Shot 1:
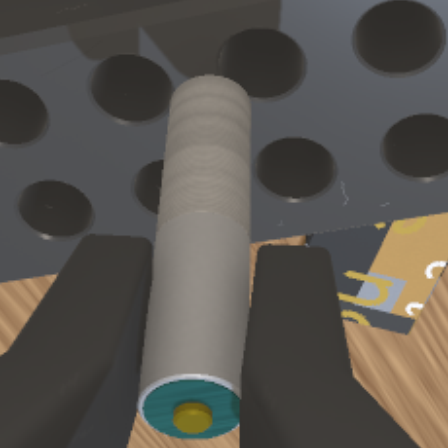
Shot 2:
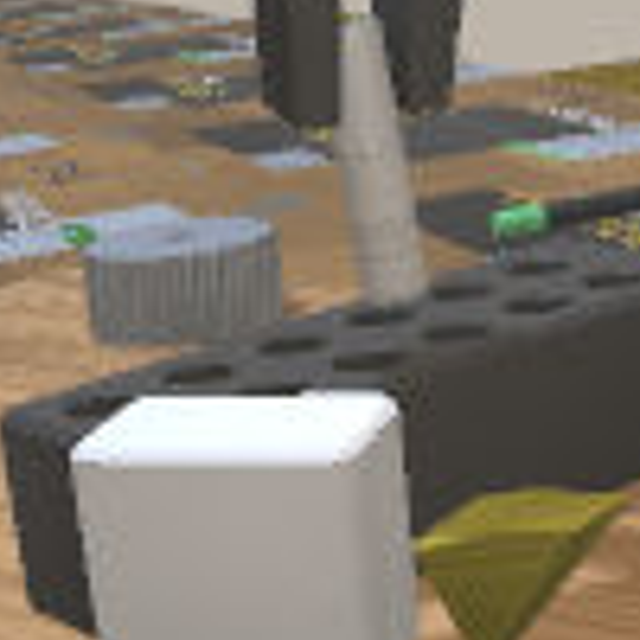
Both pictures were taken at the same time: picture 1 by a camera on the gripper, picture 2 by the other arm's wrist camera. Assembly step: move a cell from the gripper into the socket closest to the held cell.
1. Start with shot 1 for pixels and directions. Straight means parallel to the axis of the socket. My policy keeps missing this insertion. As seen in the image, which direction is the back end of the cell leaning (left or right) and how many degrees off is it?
Right, 4 degrees

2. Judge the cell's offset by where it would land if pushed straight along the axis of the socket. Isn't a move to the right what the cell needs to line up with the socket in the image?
Yes

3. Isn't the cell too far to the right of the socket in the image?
No

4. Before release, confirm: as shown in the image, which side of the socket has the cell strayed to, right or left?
Left

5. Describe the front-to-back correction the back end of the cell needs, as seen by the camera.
Leaning toward the camera

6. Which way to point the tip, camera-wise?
Away from the camera.

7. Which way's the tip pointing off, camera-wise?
Toward the camera.

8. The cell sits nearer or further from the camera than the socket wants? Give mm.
Further, 0.9 mm.

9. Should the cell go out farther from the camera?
No
